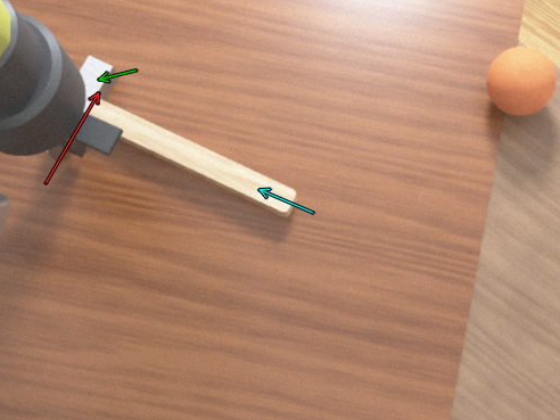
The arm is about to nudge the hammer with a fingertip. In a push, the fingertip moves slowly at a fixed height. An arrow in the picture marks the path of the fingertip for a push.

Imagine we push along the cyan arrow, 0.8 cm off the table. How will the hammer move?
It slides along with almost no turn.
